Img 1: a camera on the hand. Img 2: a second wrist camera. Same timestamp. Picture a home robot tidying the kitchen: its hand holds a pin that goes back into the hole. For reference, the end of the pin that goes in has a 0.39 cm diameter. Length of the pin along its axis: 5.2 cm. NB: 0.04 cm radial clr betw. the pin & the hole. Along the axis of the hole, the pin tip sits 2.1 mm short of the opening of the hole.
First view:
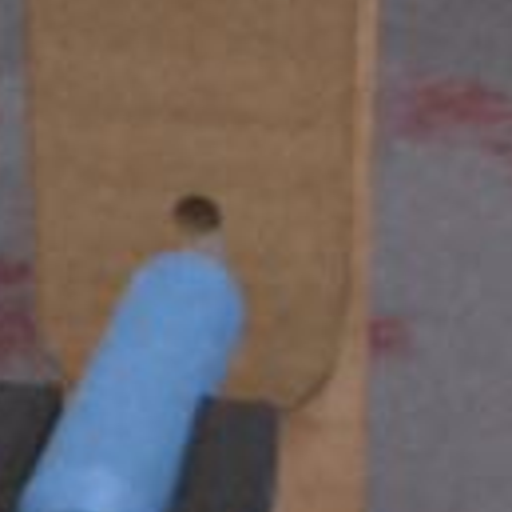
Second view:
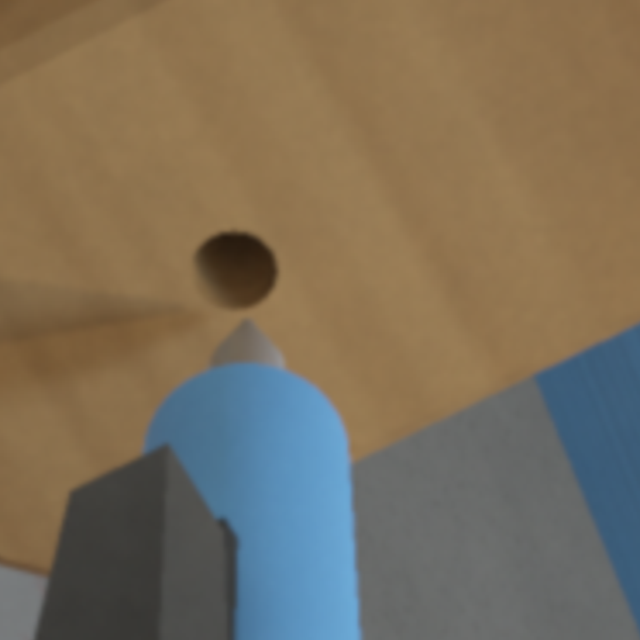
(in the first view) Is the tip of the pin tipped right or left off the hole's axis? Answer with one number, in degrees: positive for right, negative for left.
3

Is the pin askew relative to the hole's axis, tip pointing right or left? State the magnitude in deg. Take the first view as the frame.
right, 3 degrees

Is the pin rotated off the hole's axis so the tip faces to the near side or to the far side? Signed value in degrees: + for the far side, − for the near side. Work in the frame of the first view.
1

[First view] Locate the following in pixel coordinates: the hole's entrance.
[196, 217]

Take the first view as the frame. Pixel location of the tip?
[215, 232]

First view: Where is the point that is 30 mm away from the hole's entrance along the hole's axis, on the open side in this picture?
[142, 379]

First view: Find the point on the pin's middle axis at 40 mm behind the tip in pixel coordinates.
[121, 452]

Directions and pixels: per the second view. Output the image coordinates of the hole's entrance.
[234, 270]

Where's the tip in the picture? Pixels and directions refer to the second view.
[247, 323]

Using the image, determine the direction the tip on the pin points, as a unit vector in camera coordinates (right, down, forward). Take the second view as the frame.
[-0.03, -0.28, 0.96]

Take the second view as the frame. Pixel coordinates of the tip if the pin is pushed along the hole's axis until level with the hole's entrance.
[247, 304]

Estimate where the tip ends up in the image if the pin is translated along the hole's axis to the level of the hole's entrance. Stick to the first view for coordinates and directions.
[218, 222]
